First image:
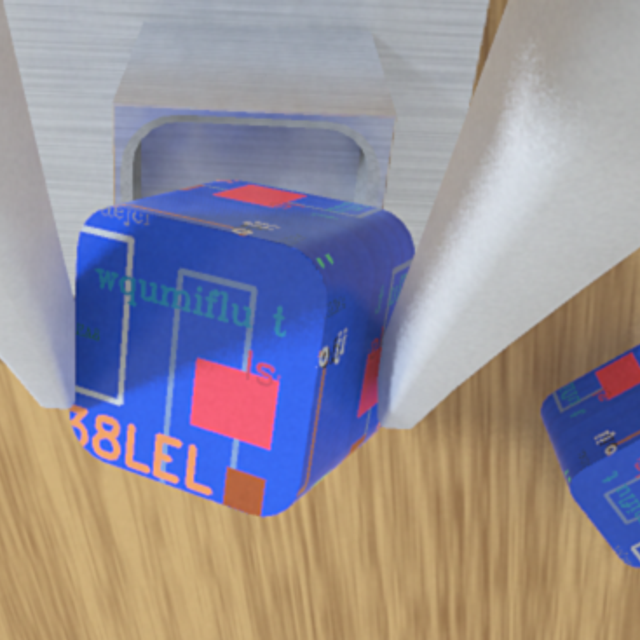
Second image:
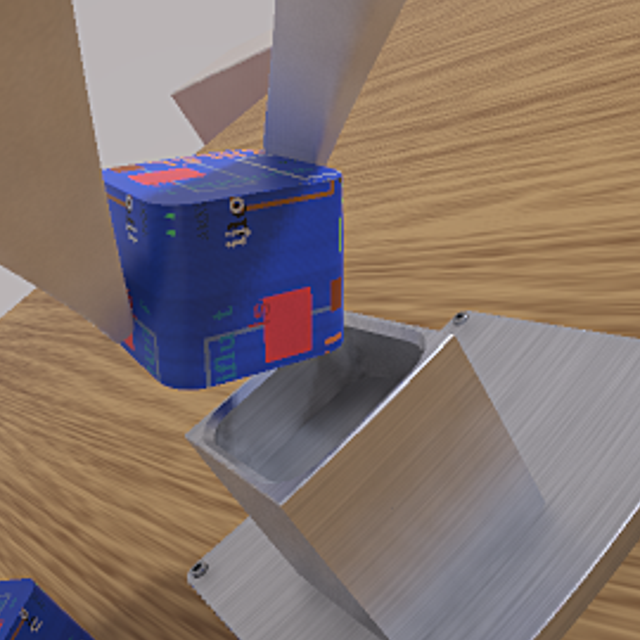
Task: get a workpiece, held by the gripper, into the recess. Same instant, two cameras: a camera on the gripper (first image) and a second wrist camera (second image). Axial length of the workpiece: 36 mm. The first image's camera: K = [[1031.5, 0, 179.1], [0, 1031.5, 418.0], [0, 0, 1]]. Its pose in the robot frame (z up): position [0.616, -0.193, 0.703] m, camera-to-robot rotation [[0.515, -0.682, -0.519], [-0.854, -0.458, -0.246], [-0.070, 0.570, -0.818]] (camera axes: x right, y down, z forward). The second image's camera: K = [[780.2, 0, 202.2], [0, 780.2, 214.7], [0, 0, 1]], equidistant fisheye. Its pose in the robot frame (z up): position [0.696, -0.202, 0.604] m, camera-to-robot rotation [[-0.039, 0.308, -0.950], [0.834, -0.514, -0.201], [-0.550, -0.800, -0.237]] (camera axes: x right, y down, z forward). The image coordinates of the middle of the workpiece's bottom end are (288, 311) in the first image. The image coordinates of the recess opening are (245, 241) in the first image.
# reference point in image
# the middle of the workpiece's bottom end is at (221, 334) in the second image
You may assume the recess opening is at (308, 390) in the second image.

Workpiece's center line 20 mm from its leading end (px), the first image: (235, 338)
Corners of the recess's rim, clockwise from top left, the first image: (130, 123), (375, 134), (346, 345), (131, 333)
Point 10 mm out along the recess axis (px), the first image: (244, 264)
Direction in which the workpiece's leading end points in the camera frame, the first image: [0.52, -0.30, 0.80]
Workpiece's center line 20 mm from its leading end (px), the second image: (217, 246)
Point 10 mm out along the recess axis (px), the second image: (285, 358)
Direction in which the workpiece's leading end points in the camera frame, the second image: [0.06, 0.97, 0.25]
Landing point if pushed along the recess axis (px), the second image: (278, 412)
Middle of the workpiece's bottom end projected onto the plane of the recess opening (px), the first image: (286, 252)
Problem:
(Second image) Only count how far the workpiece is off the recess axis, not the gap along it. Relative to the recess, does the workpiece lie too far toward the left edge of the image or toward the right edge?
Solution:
It lies too far toward the left edge.
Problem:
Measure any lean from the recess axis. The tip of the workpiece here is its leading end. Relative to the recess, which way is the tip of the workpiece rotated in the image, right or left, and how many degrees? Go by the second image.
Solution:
Left, 29.9 degrees
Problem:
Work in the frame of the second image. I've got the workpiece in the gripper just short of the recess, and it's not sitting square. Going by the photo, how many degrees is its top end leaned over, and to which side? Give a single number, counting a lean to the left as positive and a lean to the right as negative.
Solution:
-29.9°
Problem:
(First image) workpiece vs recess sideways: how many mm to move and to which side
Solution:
8.1 mm, left
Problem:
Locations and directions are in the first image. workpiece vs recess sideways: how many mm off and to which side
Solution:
8.1 mm, right
